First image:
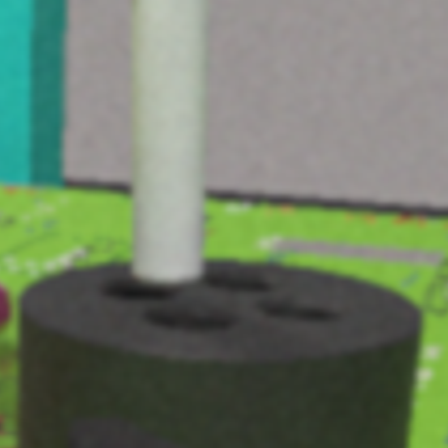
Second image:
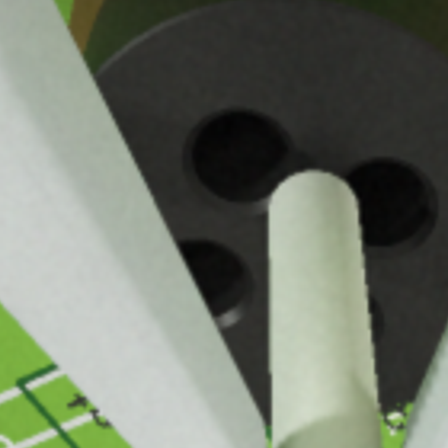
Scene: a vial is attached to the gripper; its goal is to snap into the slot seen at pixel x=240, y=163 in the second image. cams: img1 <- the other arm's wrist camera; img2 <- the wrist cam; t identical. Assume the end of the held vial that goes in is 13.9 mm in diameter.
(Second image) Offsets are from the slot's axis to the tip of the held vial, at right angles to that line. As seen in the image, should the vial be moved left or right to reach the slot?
Left

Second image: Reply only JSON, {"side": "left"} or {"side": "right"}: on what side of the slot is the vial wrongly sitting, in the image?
{"side": "right"}

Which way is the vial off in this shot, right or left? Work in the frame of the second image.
It's off to the right.

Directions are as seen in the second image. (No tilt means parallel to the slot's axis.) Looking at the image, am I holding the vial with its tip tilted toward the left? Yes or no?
Yes

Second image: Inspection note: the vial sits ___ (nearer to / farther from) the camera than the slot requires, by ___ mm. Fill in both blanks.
Farther from, 3.6 mm
